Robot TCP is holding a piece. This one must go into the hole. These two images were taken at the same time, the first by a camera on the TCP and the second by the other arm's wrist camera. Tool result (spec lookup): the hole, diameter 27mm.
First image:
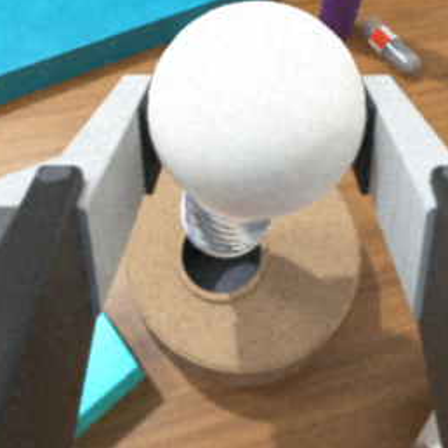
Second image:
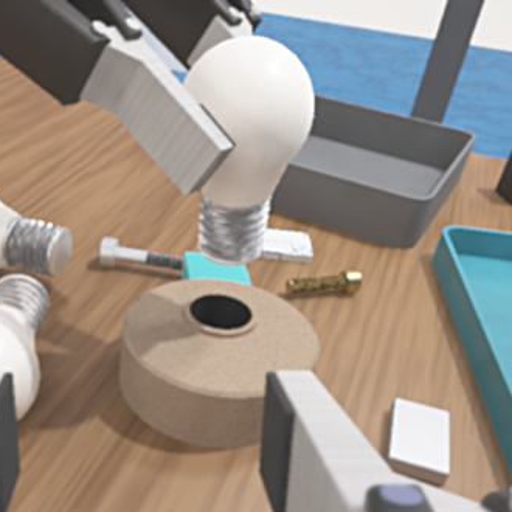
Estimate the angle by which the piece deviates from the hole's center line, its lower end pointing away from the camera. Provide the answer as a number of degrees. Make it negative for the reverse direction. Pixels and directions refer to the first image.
0

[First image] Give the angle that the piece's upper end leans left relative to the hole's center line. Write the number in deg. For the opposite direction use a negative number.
-7

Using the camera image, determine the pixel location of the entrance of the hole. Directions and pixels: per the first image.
(221, 251)

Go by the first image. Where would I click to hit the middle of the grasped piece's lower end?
(224, 215)

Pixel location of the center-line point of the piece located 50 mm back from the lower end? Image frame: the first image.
(253, 120)

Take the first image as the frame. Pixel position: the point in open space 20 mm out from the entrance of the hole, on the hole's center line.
(221, 228)

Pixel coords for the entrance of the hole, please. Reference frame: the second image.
(220, 311)

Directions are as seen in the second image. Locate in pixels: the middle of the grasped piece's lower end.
(229, 248)

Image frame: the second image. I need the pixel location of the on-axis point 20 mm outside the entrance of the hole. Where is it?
(227, 270)

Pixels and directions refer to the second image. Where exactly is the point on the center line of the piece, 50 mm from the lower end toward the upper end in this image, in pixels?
(242, 124)

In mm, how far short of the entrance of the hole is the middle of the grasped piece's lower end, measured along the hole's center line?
30.2 mm

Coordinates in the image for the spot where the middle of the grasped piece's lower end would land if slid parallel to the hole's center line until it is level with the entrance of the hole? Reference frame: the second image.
(219, 311)

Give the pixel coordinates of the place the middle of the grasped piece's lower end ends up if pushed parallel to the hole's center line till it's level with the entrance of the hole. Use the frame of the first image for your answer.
(224, 253)
